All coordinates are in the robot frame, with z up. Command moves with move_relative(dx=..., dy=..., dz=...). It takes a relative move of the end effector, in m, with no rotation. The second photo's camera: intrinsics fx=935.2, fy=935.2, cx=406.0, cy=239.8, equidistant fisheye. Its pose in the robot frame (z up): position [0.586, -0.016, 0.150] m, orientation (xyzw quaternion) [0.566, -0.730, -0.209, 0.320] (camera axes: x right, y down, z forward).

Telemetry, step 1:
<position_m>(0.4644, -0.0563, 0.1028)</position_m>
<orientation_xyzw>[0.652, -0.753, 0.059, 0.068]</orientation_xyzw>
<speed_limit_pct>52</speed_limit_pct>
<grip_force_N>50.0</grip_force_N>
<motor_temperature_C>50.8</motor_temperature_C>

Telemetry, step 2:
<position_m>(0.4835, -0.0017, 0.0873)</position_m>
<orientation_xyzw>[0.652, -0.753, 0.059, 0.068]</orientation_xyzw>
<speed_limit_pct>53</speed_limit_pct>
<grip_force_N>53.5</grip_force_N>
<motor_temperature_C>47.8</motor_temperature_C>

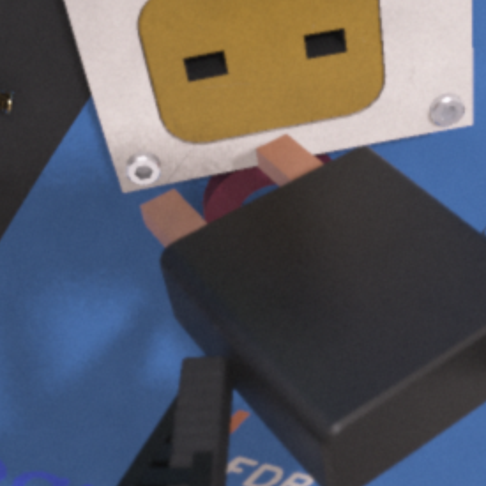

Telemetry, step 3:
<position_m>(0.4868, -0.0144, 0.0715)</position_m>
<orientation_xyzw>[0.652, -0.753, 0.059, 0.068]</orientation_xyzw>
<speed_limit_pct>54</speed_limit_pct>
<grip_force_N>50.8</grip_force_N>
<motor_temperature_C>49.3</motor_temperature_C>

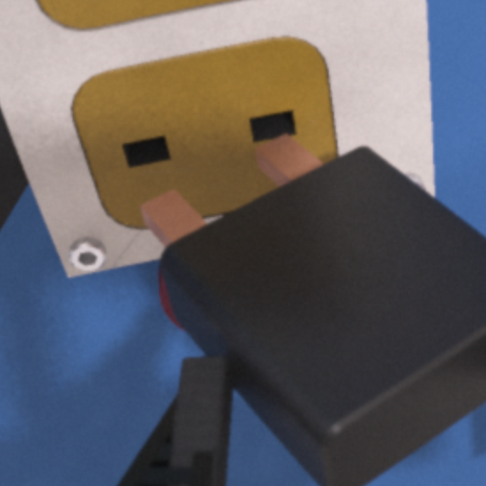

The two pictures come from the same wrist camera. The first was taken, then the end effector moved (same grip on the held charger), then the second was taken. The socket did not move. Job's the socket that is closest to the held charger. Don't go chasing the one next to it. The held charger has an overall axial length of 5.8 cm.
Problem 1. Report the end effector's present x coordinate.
0.4868
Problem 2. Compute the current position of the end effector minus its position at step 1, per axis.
(0.0224, 0.0419, -0.0313)
